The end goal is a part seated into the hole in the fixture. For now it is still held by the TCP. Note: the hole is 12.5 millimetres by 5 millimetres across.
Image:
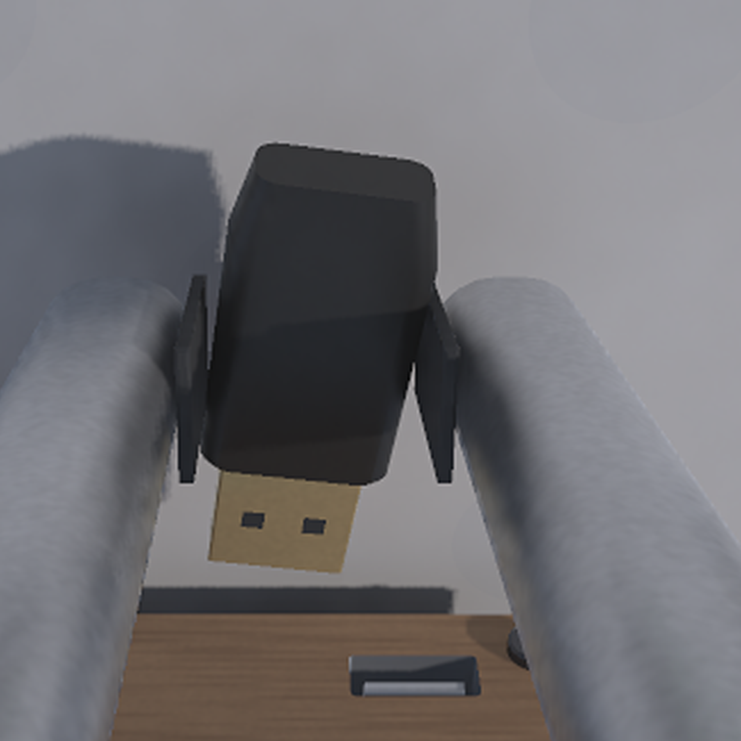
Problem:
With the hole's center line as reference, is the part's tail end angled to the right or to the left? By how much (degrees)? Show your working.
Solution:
Tip at (274, 551)
30 mm back along its center line: (327, 271)
If it were straight, that would be at (272, 267)
The difference has a component of 55.0 px to the right
At about 13.17 px/mm, that's 55.0 / 13.17 = 4.2 mm
Its tail end leans asin(4.2 / 30) = 8° that way, so its tip points to the left
Answer: Right, 8°
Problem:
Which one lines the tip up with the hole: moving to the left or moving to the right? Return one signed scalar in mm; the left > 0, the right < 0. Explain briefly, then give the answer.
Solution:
Tip at (274, 551), hole at (414, 675)
Gap along the axis ≈ 15.3 mm
Pushed straight in, it lands at (275, 663)
Its miss has a component of 138.7 px to the left
Scale that way ≈ 10.32 px/mm
Offset = 138.7 / 10.32 = 13.4 mm
Answer: -13.4
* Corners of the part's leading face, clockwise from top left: (209, 527), (339, 540), (341, 576), (207, 562)
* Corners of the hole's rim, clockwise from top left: (348, 655), (475, 655), (482, 696), (350, 696)
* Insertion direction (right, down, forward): [0.00, 0.80, 0.60]
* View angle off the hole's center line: 40°
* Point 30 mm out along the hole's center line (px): (436, 435)
